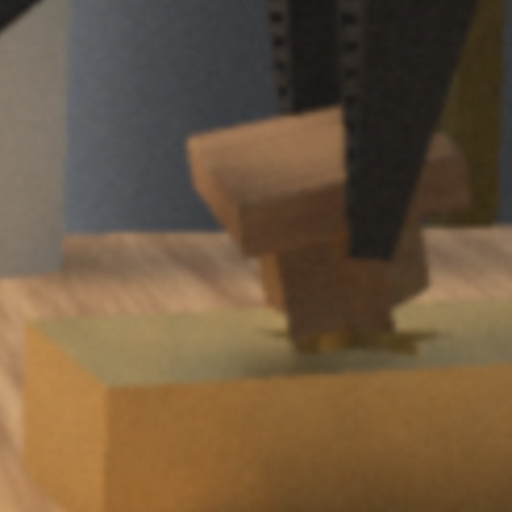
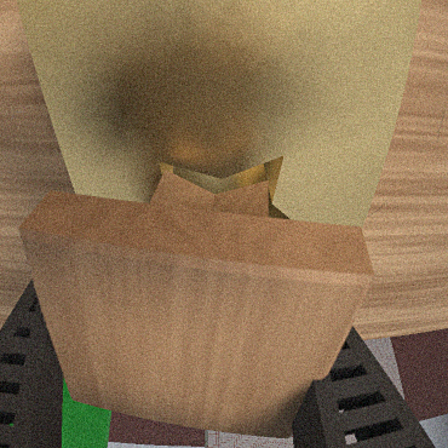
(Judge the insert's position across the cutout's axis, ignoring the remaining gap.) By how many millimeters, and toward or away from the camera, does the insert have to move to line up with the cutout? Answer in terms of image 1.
3.3 mm away from the camera.

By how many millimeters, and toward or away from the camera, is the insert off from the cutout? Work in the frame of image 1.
3.3 mm toward the camera.

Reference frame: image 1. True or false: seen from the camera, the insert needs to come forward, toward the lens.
False

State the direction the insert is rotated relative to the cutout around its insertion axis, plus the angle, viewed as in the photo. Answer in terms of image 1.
clockwise, 4°

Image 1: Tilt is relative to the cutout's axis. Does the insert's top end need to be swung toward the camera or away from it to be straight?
The top end needs to be swung away from the camera.

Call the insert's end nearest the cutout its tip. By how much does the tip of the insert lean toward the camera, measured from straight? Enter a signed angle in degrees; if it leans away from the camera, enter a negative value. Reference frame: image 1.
-13°

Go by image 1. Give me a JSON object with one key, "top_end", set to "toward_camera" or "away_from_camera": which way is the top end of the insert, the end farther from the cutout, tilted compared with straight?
{"top_end": "toward_camera"}

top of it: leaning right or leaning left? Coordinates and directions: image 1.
left

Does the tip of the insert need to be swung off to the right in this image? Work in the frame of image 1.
No.

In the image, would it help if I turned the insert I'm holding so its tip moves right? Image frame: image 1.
No

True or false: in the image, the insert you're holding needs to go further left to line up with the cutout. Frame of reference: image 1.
False
